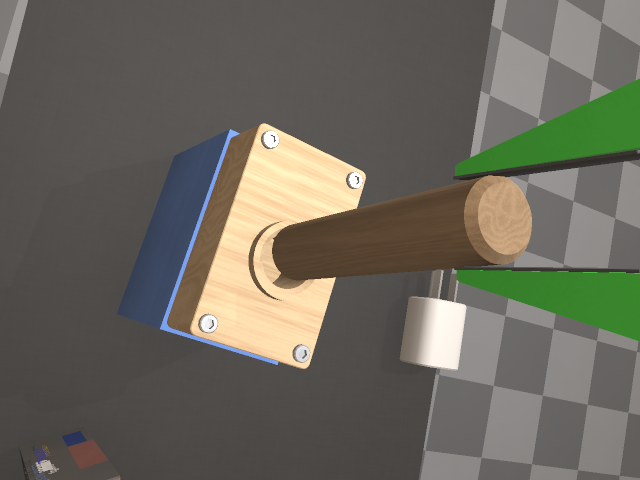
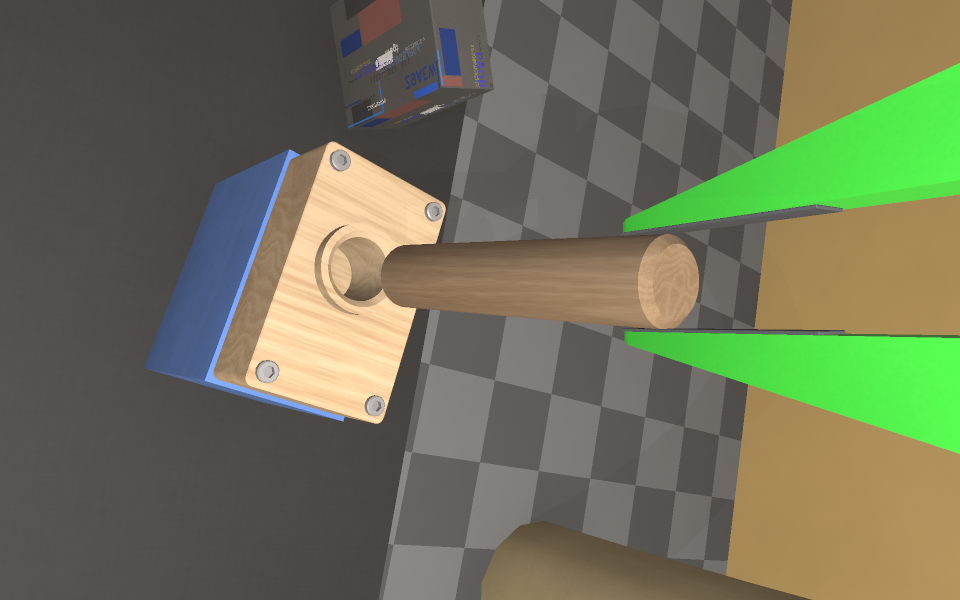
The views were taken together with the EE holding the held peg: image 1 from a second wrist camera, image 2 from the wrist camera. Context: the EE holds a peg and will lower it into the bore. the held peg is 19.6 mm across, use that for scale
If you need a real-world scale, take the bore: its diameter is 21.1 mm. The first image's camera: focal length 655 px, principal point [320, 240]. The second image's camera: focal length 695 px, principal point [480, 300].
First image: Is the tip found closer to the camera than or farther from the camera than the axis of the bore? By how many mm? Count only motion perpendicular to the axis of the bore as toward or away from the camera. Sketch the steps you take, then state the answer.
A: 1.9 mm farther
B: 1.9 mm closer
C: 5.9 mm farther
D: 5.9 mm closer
The first image: tip at [295, 252], bore at [290, 260]
The second image: tip at [404, 276], bore at [363, 268]
Let g be the gap along the axis, d the offset away from the first image's camera, and s the offset downward in the first image
s ≈ -3.0 mm
In the first image it looks 1.6 mm out along the axis: 0.44 g + 0.9 d + 0.01 s = 1.6
In the second image it looks 12.4 mm out along the axis: 0.49 g - 0.86 d + 0.13 s = 12.4
Solving: g = 15.8 mm, d = -5.9 mm
So: D
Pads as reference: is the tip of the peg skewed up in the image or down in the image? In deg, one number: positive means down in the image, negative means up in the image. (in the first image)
4
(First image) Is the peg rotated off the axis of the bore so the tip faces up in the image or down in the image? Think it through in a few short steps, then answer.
Tip at [295, 252]
50 mm back along its center line: [374, 239]
If it were straight, that would be at [375, 251]
The difference has a component of 11.3 px up in the image
At about 3.55 px/mm, that's 11.3 / 3.55 = 3.2 mm
Its rear end leans asin(3.2 / 50) = 4° that way, so its tip points down in the image
So: down
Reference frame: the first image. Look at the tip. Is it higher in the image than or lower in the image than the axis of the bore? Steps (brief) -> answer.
Tip at [295, 252], bore at [290, 260]
Gap along the axis ≈ 15.7 mm
Pushed straight in, it lands at [276, 252]
Its miss has a component of 8.2 px up in the image
Scale that way ≈ 2.69 px/mm
Offset = 8.2 / 2.69 = 3.0 mm
So: higher
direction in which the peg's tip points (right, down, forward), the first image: [-0.48, 0.09, 0.87]
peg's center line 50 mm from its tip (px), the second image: [509, 278]
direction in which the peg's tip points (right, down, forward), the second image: [-0.63, -0.04, 0.78]
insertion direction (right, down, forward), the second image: [-0.63, 0.02, 0.78]
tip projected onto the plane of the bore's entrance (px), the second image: [378, 278]
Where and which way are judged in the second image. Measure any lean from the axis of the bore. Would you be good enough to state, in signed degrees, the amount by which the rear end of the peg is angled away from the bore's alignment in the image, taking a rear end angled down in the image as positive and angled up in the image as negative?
+4°
